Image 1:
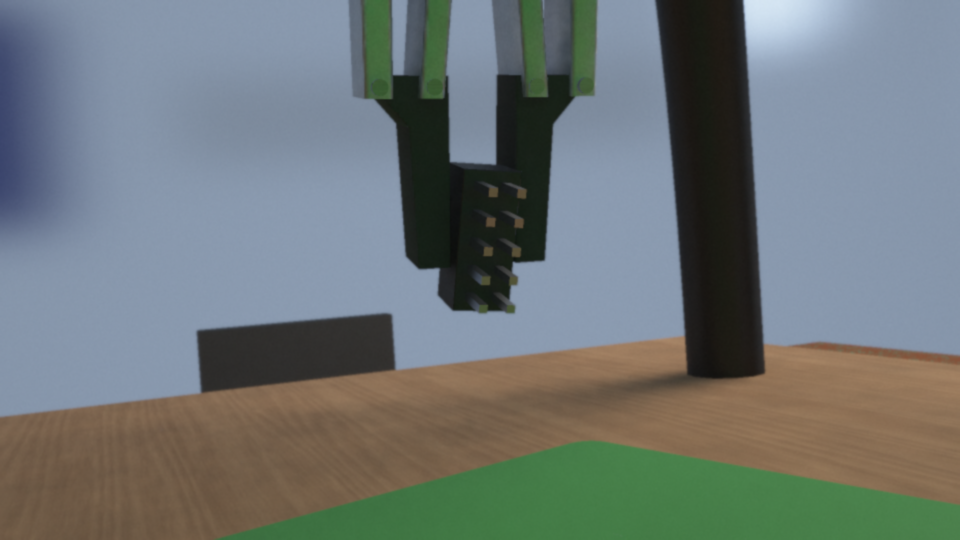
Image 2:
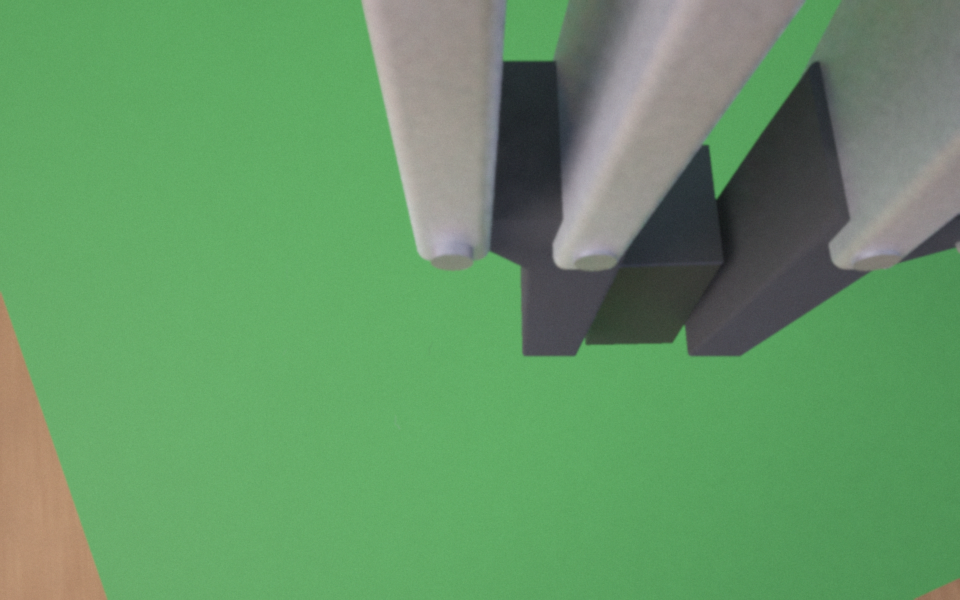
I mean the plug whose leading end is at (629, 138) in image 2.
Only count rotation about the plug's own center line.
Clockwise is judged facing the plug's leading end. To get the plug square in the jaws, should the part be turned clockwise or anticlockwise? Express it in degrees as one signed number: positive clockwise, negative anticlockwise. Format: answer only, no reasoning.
-5
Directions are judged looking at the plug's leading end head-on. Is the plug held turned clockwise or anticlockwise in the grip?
Clockwise
